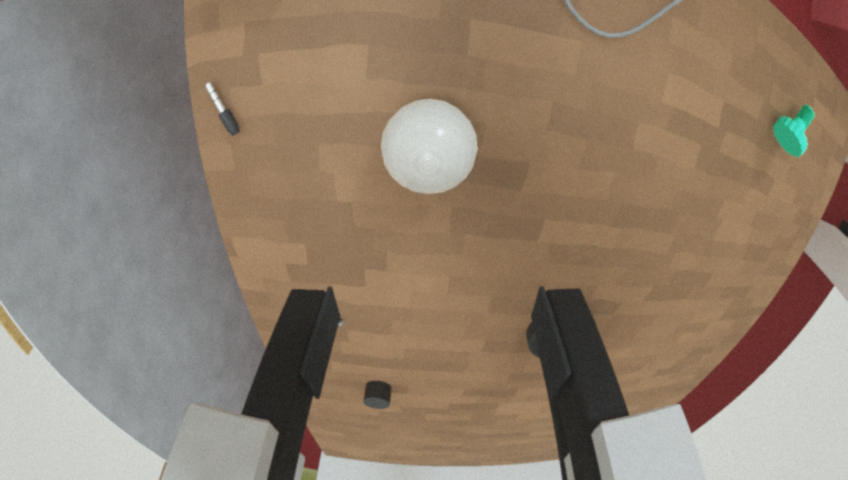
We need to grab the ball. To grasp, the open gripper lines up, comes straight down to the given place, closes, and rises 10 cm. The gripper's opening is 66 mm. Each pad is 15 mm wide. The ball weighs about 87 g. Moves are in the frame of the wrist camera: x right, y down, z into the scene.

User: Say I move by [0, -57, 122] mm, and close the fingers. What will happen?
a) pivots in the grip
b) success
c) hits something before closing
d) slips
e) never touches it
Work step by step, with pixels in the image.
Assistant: Open fingertips: [382, 189] and [476, 188]
Their height above the table: 41 mm
Way in: clear.
The fingers overlap it by 17 mm from their tips.
They meet a corner or a slope.
That's too steep for friction to hold.
Answer: d

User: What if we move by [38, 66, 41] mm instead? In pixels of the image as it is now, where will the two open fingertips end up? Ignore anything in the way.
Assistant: [440, 413] and [566, 404]

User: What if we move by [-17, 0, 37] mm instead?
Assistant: [322, 285] and [469, 287]

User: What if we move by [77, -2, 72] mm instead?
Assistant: [509, 273] and [611, 270]

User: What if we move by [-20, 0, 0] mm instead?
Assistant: [282, 299] and [475, 303]
